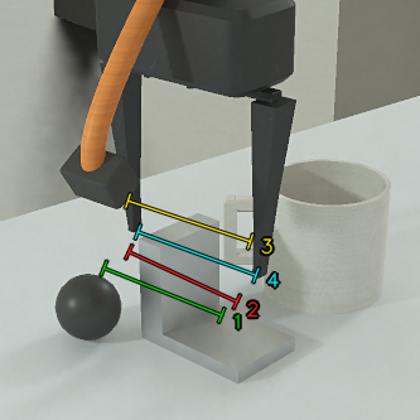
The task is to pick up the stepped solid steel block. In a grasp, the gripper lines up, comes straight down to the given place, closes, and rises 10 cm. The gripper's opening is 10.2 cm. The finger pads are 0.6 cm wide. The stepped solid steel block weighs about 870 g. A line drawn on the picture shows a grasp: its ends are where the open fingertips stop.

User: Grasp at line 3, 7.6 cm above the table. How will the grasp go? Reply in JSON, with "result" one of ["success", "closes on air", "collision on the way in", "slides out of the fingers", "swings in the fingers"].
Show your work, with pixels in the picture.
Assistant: Open fingertips: (127, 200) and (250, 241)
Way in: clear.
Between the pads: nothing. They close 0.5 cm short of it.
Answer: {"result": "closes on air"}
